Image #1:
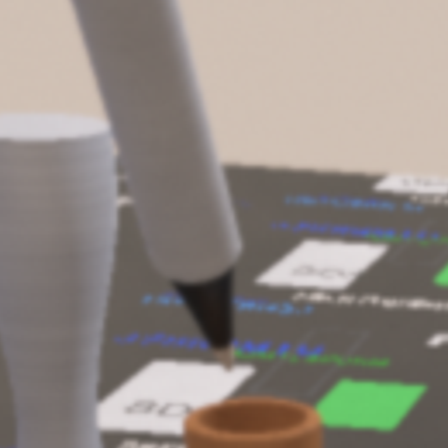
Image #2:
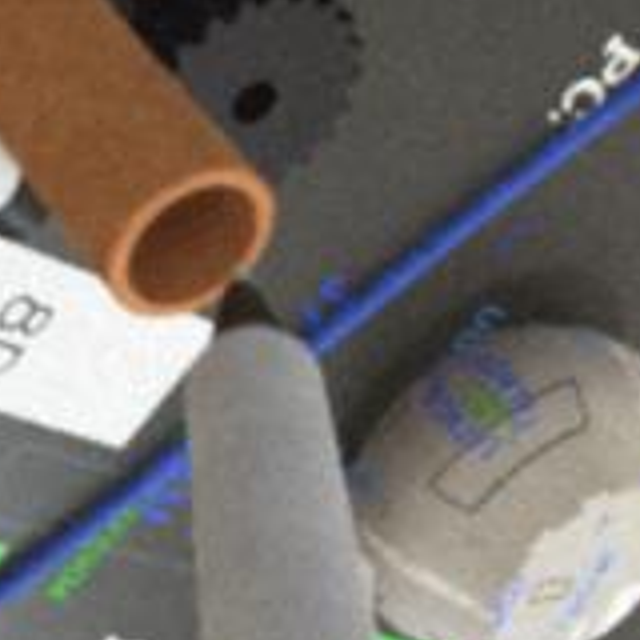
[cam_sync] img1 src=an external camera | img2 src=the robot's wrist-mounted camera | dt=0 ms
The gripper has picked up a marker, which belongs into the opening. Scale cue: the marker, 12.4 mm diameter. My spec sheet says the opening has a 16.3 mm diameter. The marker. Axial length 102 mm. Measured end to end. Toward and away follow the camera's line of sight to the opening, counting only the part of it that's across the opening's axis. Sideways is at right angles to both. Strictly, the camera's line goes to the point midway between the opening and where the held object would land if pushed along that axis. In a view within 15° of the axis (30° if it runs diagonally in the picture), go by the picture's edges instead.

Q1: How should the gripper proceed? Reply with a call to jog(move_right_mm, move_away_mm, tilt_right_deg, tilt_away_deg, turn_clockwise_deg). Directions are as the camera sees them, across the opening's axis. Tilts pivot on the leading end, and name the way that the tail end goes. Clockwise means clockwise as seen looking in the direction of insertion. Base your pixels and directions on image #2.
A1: jog(-2.0, 2.6, 12, 32, 0)
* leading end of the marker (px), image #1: (229, 369)
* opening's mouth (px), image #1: (252, 417)
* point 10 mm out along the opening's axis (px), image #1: (250, 355)
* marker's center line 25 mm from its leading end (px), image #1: (198, 259)
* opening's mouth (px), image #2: (193, 246)
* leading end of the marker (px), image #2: (237, 269)
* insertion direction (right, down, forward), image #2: [-0.48, -0.51, 0.72]
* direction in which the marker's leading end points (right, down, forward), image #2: [-0.02, -0.24, 0.97]
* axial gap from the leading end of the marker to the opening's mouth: 0.0081 m
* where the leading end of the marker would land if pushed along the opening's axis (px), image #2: (198, 222)
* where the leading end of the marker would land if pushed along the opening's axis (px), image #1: (231, 420)
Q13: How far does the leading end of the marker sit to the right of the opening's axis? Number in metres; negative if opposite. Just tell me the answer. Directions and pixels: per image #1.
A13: -0.0032
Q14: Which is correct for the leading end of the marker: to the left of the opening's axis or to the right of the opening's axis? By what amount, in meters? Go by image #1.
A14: 0.0032 m left
